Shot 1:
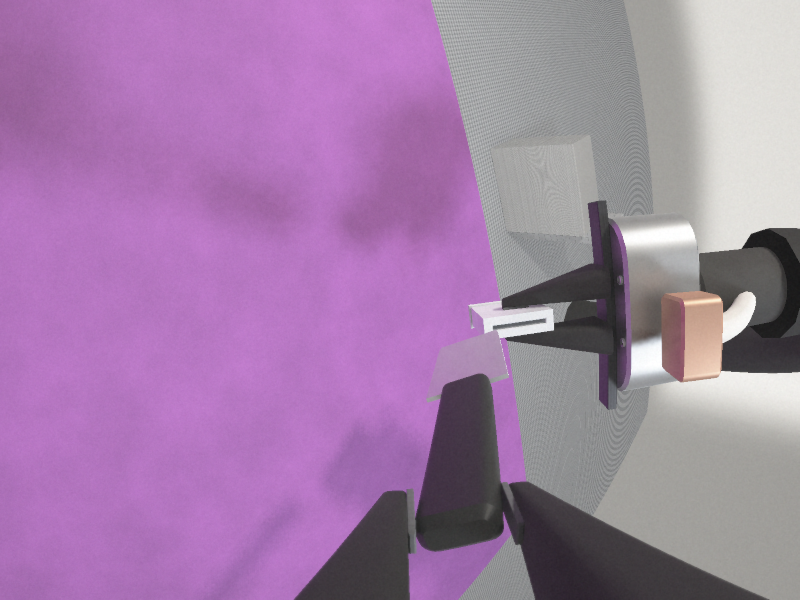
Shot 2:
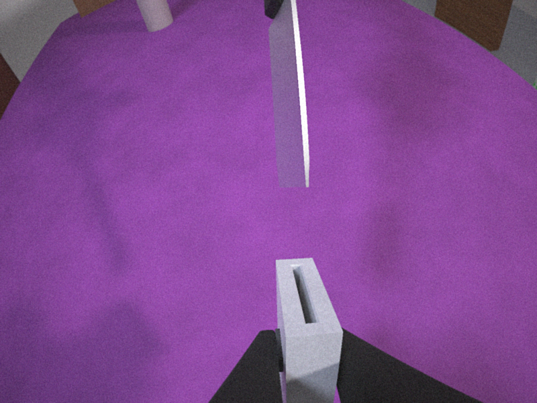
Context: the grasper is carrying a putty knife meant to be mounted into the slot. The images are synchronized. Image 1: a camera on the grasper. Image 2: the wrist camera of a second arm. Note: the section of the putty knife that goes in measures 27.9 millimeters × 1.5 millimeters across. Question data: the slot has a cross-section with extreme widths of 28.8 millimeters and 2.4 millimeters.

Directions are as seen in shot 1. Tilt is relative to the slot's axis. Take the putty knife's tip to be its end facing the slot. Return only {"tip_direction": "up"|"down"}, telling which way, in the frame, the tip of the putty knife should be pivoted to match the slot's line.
{"tip_direction": "down"}

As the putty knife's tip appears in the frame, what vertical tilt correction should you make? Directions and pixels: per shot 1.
Tip tilted down

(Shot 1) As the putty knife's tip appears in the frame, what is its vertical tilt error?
Tip tilted up

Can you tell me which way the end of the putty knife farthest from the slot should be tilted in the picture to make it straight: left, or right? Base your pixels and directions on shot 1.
Right

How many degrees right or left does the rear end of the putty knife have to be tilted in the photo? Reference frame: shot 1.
9° right.

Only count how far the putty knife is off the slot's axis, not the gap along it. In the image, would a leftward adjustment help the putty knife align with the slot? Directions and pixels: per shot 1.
No

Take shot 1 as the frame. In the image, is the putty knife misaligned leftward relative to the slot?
Yes

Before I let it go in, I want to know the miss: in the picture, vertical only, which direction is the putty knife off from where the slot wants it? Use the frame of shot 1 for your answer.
Down

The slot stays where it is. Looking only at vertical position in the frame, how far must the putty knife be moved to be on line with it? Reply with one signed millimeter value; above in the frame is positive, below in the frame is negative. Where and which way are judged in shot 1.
+3.0 mm

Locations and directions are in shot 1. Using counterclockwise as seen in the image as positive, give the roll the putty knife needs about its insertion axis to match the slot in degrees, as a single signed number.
-13

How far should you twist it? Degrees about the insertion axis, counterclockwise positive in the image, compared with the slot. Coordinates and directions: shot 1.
-13

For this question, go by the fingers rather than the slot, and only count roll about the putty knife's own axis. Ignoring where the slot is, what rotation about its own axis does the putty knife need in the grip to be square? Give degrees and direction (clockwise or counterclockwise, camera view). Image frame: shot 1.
18° clockwise

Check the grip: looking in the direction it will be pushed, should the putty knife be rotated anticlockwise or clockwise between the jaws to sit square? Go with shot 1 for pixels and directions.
It should be rotated clockwise between the jaws.

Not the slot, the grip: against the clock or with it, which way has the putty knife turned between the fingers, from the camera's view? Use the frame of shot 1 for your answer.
against
